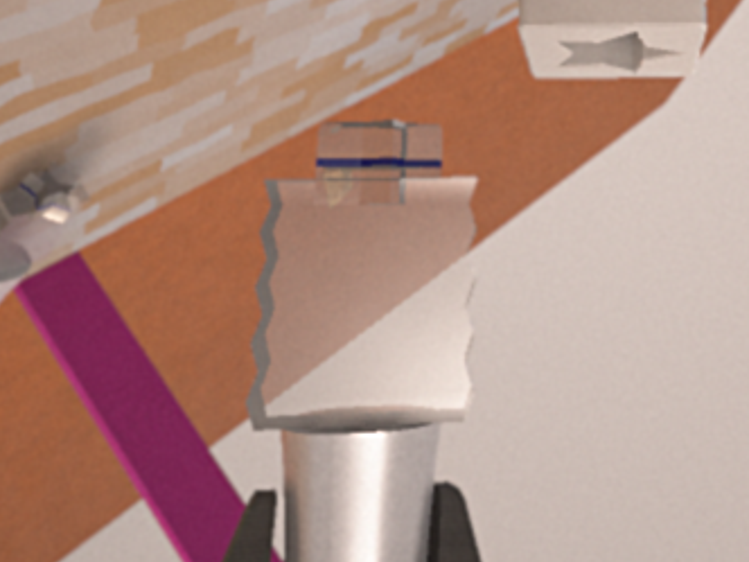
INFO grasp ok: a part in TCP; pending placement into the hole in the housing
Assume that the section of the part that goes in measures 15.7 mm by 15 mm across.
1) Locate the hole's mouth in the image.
(612, 54)
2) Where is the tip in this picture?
(378, 124)
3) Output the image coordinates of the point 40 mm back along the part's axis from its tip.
(360, 469)
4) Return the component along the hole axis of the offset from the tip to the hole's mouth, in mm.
7 mm
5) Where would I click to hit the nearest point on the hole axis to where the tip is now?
(613, 111)
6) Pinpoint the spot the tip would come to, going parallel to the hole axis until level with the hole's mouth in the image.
(383, 69)
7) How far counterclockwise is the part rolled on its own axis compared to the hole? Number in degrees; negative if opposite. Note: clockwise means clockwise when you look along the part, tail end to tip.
-9
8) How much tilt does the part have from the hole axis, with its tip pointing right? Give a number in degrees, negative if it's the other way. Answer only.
-1
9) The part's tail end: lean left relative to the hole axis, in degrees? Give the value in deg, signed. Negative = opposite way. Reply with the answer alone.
-1
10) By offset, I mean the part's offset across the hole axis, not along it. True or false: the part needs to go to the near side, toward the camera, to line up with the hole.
True
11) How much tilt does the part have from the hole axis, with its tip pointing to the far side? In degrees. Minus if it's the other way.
-8
